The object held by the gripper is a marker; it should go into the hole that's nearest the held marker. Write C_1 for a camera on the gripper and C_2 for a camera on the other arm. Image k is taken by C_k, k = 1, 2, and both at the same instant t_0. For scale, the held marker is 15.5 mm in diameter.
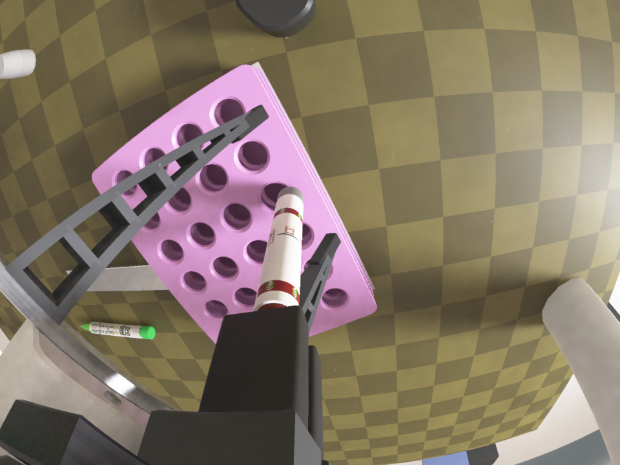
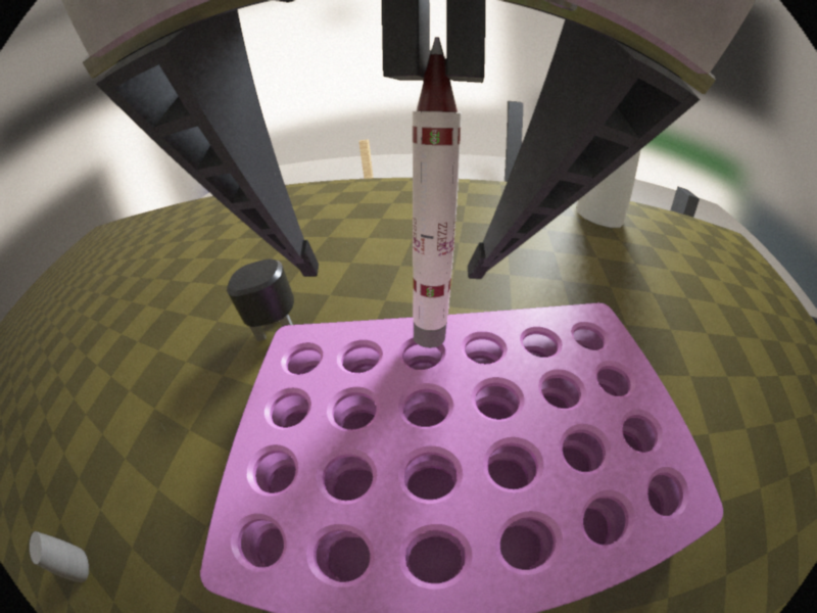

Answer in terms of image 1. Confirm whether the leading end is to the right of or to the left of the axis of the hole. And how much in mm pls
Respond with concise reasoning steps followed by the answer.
Leading end at (290, 197), hole at (275, 198)
Gap along the axis ≈ 0.6 mm
Pushed straight in, it lands at (290, 197)
Its miss has a component of 14.9 px to the right
Scale that way ≈ 1.65 px/mm
Offset = 14.9 / 1.65 = 9.0 mm
So: Right, 9.0 mm
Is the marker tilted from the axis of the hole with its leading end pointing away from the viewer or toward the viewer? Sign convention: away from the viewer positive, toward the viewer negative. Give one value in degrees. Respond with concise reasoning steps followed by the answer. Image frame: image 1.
If it were straight, the marker would be seen about 20° from end-on
It's seen about 24° from end-on
Its back end leans 24 - 20 = 4° away from the viewer, so its leading end points toward the viewer
So: -4
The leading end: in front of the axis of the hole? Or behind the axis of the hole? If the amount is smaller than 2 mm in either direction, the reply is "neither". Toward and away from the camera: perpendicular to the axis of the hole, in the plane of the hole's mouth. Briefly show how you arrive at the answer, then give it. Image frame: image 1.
Image 1: leading end at (290, 197), hole at (275, 198)
Image 2: leading end at (429, 337), hole at (422, 352)
Let g be the gap along the axis, d the offset away from image 1's camera, and s the offset to the right in image 1
s ≈ 9.0 mm
In image 1 it looks -2.9 mm out along the axis: 0.36 g + 0.93 d - 0.06 s = -2.9
In image 2 it looks 6.7 mm out along the axis: 0.69 g - 0.47 d + 0.55 s = 6.7
Solving: g = 0.6 mm, d = -2.8 mm
So: In front
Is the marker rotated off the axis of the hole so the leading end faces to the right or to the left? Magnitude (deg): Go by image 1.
Left, 1°
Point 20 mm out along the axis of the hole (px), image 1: (271, 210)
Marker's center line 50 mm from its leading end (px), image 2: (433, 242)
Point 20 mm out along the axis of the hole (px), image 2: (419, 318)
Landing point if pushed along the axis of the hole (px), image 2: (429, 338)
